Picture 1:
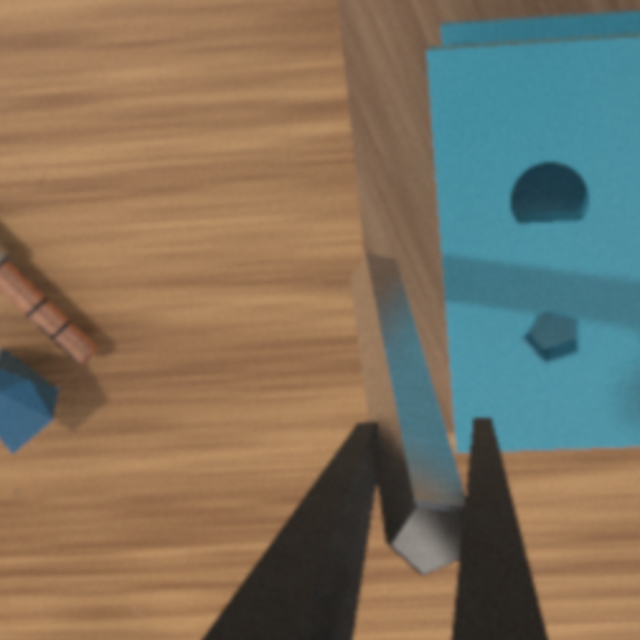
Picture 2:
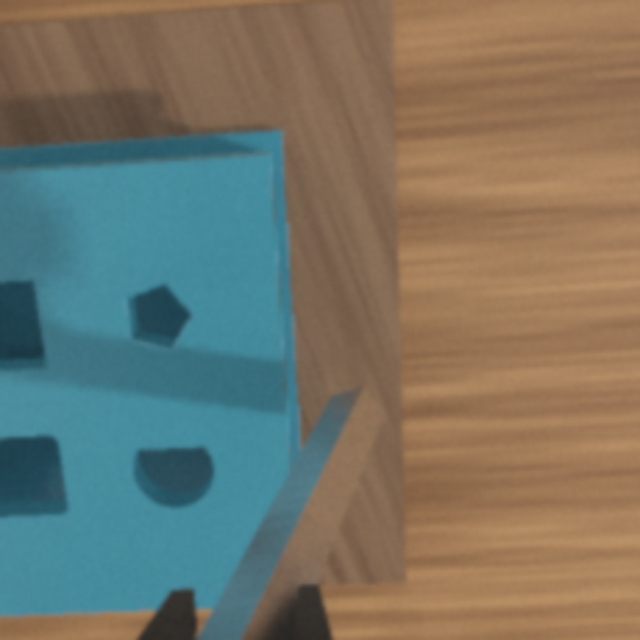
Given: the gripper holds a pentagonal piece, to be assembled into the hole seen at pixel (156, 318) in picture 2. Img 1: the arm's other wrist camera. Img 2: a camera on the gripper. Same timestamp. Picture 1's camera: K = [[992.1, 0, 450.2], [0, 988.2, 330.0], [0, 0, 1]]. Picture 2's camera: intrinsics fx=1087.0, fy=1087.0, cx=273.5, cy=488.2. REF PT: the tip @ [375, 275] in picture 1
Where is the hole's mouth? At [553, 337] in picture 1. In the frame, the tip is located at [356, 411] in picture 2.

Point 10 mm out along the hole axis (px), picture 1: [556, 359]
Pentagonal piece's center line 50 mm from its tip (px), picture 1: [401, 394]
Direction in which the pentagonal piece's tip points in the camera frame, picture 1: [-0.14, -0.36, 0.92]
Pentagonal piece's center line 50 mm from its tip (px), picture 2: [288, 554]
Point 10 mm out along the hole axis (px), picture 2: [147, 334]
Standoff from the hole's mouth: 5.0 mm
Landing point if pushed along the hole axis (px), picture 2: [355, 401]
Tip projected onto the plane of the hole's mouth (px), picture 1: [378, 265]
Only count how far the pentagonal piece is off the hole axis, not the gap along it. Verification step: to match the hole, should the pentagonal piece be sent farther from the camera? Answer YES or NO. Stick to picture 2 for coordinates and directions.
NO
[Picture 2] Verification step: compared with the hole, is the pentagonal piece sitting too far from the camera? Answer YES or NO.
YES
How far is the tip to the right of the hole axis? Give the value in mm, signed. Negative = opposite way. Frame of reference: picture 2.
+33.9
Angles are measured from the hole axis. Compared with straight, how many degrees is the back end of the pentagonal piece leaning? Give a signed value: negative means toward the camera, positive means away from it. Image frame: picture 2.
+4°
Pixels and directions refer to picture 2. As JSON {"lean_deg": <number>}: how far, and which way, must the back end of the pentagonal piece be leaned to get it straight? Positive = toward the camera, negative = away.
{"lean_deg": 4}
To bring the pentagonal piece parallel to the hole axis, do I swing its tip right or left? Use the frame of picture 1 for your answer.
Right
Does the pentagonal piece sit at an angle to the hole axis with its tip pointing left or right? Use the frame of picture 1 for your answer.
Left
